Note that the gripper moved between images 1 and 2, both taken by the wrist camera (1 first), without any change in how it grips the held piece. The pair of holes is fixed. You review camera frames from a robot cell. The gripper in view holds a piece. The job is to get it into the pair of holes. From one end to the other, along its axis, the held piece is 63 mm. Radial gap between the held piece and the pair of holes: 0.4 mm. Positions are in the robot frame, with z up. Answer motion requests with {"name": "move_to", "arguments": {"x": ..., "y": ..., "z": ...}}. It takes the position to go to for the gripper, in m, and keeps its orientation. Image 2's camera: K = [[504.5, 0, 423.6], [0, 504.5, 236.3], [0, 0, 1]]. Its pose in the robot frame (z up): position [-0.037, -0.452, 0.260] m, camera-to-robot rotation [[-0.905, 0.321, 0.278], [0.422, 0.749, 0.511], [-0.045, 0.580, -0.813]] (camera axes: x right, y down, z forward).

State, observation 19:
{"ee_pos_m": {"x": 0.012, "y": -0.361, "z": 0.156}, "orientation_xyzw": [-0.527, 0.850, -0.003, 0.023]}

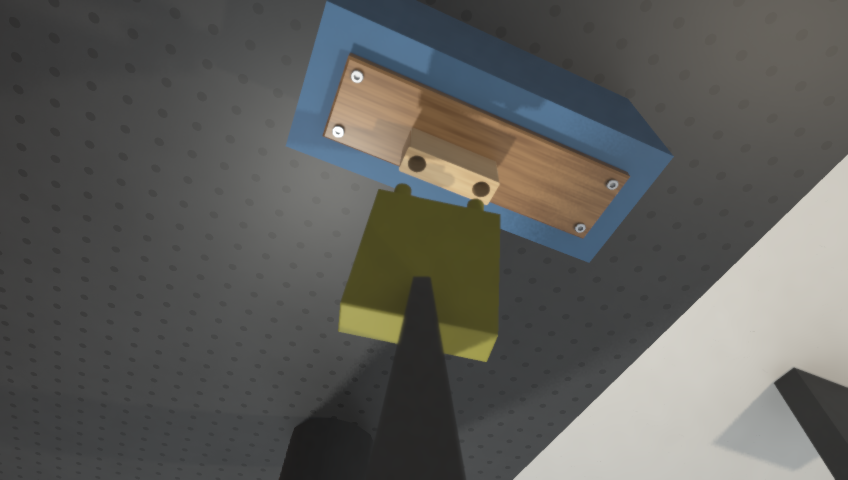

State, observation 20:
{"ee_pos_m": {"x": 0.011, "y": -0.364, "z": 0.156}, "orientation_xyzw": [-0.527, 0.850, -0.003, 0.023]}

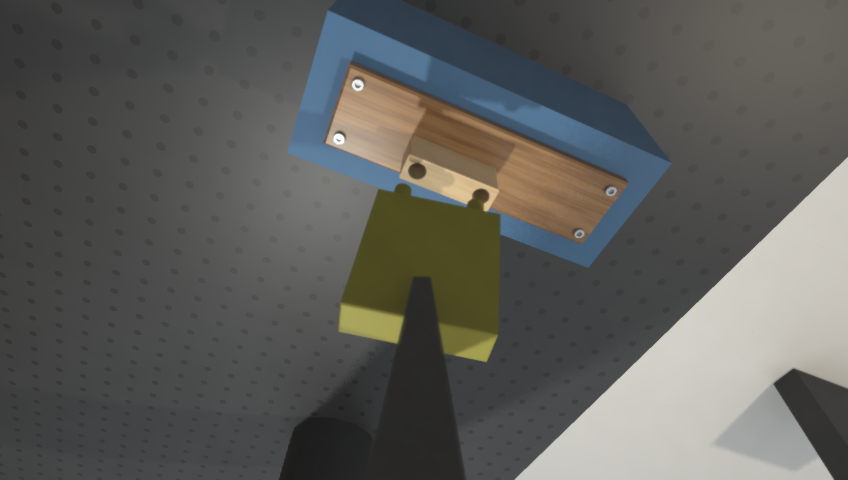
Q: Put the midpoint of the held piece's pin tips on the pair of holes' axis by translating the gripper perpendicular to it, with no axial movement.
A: {"name": "move_to", "arguments": {"x": 0.008, "y": -0.361, "z": 0.156}}

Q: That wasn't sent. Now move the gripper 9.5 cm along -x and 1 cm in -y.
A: {"name": "move_to", "arguments": {"x": -0.084, "y": -0.374, "z": 0.156}}

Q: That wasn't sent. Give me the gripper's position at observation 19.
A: {"x": 0.012, "y": -0.361, "z": 0.156}

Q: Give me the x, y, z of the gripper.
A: {"x": 0.011, "y": -0.364, "z": 0.156}
